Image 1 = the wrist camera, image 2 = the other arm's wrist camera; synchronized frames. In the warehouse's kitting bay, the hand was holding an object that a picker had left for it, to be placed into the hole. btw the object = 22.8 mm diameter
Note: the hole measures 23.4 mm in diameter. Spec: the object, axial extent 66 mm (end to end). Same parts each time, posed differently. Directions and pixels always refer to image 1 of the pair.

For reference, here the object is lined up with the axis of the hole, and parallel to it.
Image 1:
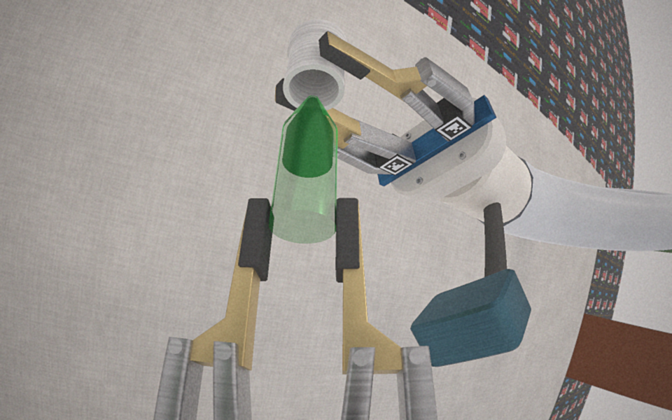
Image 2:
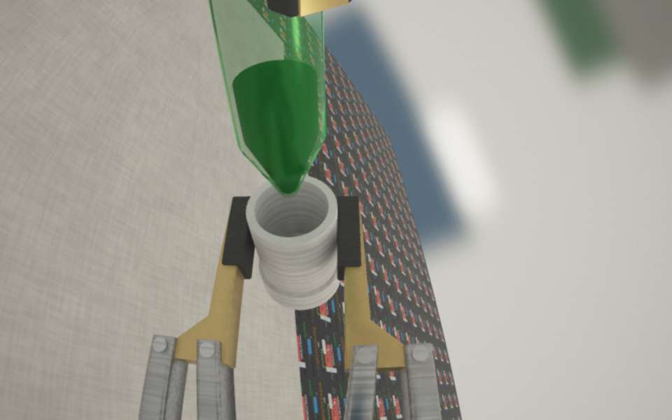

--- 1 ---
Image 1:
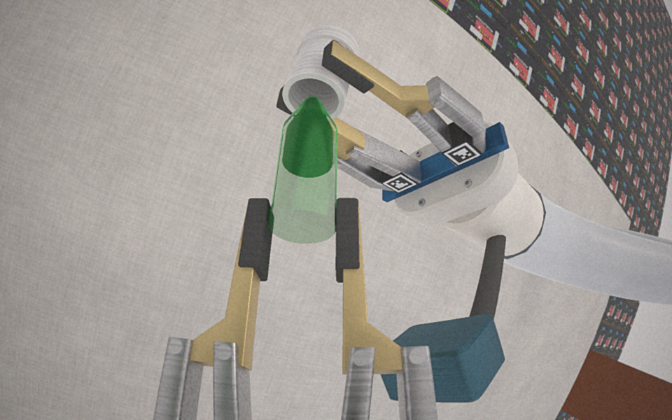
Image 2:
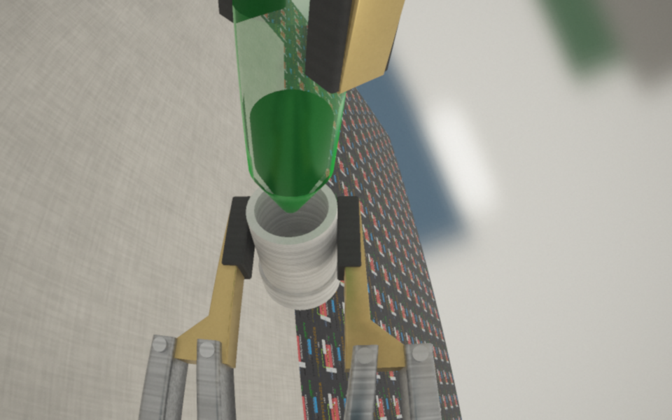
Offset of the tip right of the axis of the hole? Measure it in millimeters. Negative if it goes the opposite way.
0.0
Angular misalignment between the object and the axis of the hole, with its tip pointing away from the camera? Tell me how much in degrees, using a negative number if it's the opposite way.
2.9
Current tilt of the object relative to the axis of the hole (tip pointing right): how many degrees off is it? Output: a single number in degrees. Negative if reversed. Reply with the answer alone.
-8.5
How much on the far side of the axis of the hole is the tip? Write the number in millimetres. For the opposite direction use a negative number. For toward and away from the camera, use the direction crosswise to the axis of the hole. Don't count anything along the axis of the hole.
0.1
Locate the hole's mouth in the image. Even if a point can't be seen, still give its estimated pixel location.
(313, 99)
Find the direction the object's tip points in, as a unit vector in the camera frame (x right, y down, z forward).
[0.01, -0.84, 0.54]

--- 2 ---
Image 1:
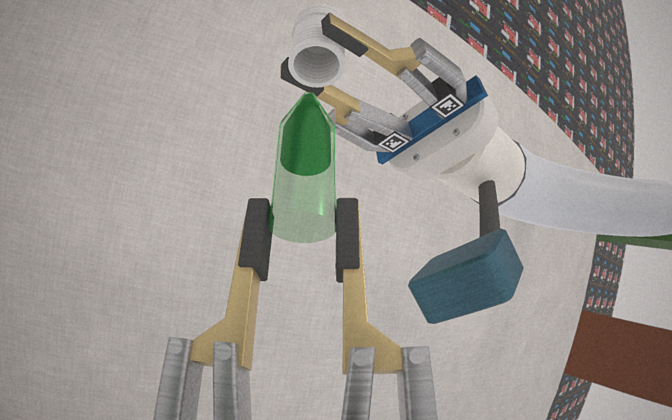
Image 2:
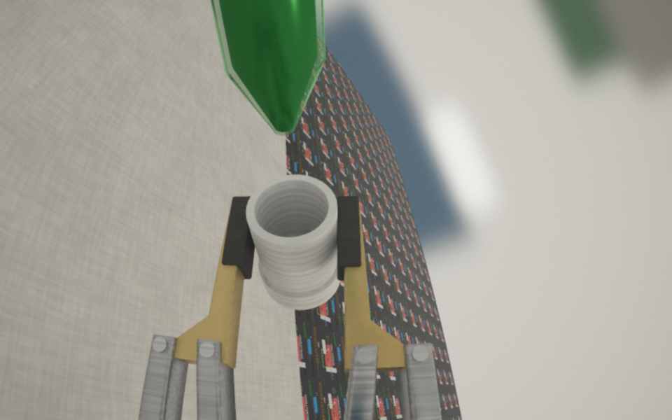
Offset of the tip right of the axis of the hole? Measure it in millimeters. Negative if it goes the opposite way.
-2.2
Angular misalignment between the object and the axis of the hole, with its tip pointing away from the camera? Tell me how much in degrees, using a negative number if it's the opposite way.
-2.0
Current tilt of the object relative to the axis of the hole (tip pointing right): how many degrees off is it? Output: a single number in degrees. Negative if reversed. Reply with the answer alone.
-1.8
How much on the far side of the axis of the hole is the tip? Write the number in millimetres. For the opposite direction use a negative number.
-1.9
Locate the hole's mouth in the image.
(316, 65)
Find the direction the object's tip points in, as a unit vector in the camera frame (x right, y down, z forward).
[-0.01, -0.86, 0.51]
